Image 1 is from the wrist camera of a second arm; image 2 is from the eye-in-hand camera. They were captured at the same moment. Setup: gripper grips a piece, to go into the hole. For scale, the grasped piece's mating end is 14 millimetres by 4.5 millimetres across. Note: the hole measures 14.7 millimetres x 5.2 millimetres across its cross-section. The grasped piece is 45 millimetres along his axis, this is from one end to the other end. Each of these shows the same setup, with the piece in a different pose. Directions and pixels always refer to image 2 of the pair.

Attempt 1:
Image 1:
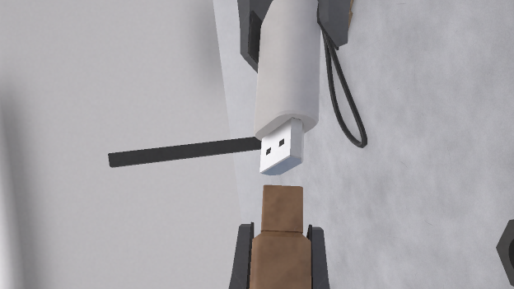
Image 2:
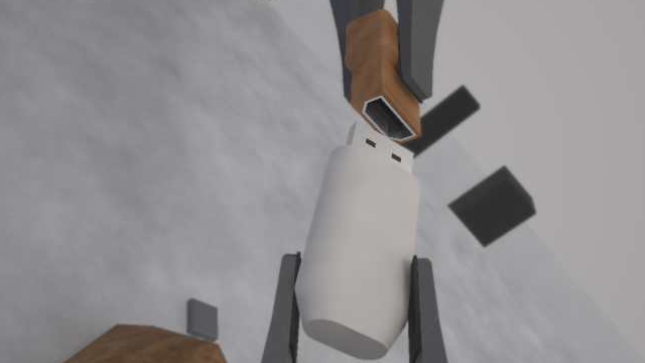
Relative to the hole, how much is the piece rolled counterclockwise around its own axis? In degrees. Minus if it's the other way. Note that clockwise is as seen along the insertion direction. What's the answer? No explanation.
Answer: 27

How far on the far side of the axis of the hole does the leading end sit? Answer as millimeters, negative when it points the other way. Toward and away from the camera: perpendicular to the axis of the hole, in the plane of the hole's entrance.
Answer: -3
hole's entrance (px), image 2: [387, 120]

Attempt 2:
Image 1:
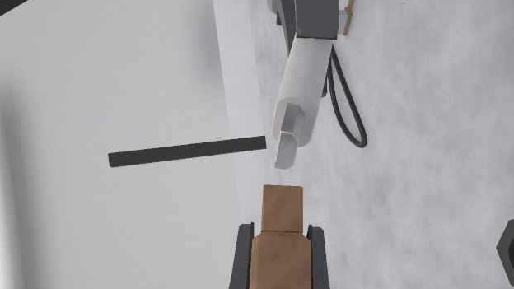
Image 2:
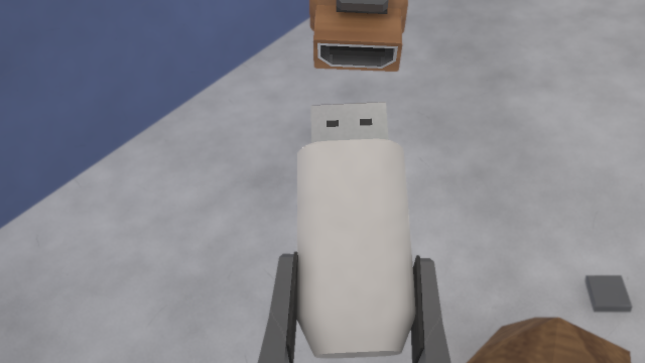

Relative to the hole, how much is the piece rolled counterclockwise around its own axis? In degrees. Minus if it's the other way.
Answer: 4

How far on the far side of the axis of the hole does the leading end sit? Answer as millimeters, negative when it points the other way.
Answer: 1
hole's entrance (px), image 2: [357, 56]

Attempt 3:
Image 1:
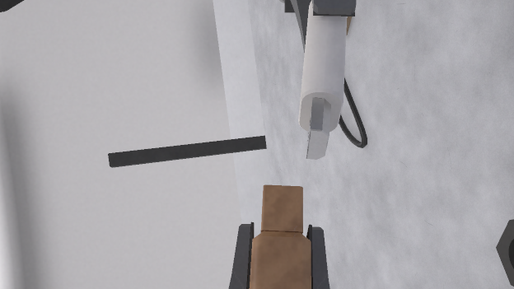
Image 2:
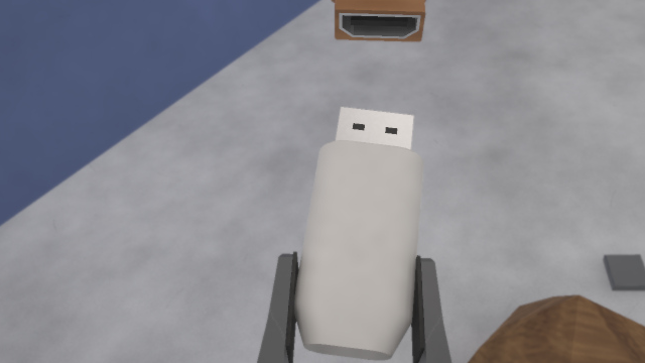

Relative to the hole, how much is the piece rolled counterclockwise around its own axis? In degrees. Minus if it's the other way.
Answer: -1

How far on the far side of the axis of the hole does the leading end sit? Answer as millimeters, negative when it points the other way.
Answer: 8
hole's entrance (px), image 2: [379, 26]

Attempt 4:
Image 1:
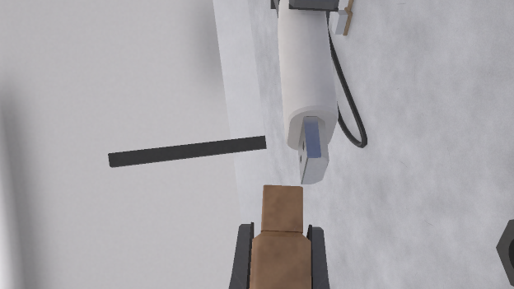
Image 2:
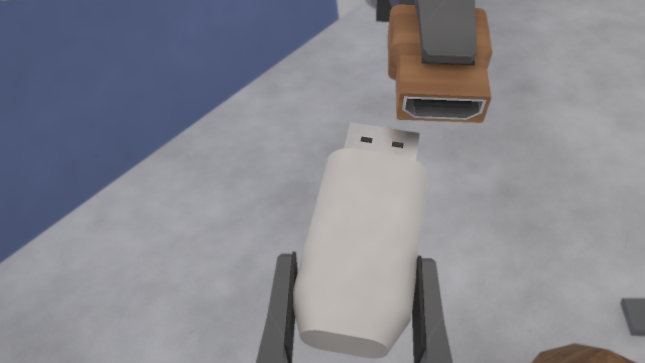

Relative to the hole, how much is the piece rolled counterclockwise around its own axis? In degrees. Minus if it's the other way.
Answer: 0

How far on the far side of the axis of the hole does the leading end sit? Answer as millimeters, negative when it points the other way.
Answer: 5
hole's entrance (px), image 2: [442, 108]

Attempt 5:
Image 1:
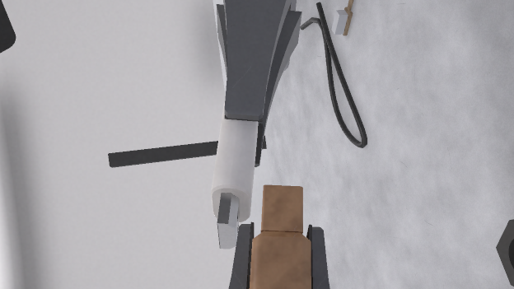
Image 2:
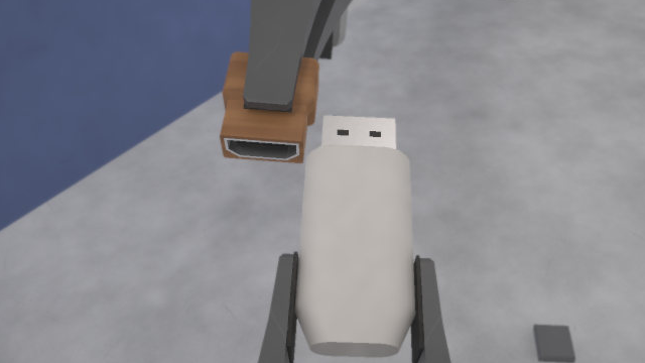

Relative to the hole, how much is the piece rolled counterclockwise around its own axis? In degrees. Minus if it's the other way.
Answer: 1

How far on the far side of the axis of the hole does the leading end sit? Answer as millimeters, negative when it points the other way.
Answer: -14
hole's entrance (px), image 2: [262, 149]

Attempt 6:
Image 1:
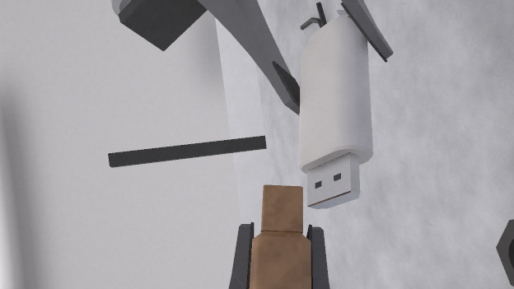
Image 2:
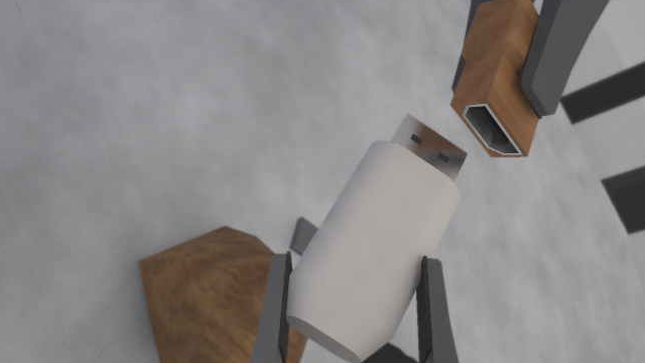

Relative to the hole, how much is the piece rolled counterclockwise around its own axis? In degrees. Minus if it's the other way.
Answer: 35

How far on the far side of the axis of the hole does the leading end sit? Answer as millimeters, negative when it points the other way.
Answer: 7
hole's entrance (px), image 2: [490, 130]
